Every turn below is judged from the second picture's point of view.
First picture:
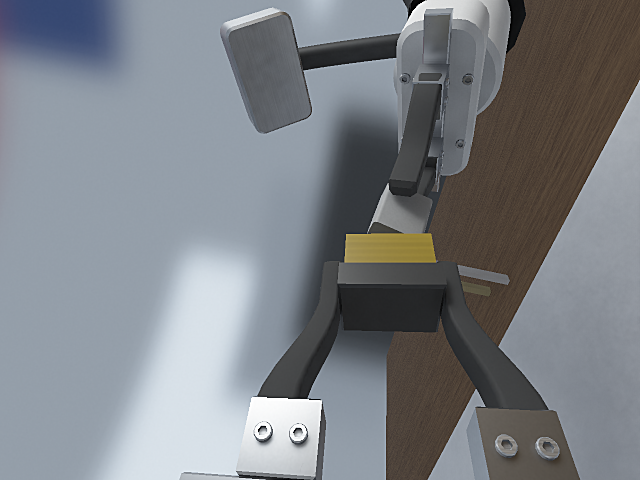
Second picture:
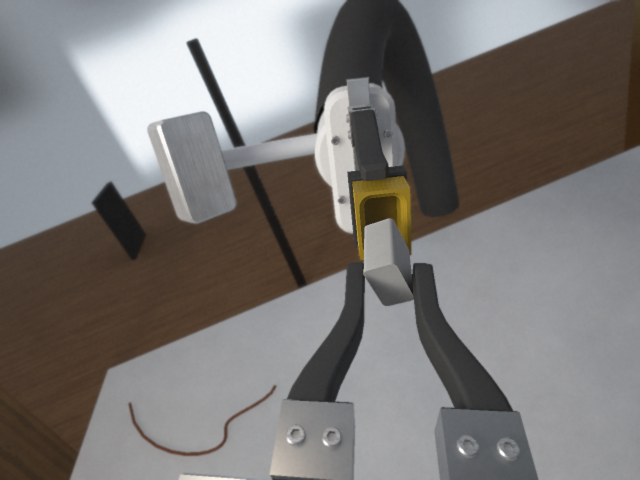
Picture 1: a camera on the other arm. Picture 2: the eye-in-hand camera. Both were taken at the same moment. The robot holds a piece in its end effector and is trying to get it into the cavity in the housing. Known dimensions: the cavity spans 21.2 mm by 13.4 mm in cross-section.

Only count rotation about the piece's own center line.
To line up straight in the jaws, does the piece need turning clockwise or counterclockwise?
Clockwise
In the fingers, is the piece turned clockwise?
No
